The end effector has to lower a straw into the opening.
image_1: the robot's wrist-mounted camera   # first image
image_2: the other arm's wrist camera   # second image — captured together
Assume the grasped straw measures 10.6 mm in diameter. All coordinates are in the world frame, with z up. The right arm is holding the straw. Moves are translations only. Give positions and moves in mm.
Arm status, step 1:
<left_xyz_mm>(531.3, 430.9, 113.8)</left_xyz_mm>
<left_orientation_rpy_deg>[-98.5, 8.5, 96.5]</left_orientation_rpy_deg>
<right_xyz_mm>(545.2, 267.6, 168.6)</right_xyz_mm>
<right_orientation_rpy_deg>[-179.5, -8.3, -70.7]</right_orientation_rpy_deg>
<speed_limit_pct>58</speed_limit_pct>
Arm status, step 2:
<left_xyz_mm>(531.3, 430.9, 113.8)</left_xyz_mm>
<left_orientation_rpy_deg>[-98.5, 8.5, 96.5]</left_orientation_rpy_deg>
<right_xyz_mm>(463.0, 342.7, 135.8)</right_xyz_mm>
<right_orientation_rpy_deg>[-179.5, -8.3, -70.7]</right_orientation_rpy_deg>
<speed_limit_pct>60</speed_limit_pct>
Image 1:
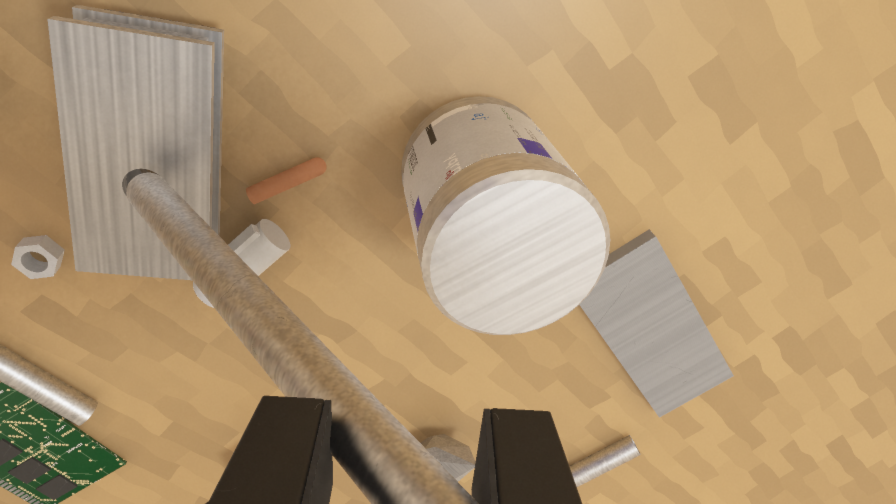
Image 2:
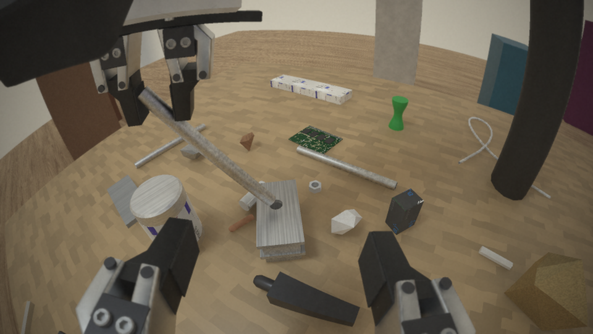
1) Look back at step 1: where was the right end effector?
(545.2, 267.6, 168.6)
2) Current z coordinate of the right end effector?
135.8
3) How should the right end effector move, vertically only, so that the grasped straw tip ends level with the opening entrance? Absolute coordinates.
(463.0, 342.7, 124.5)
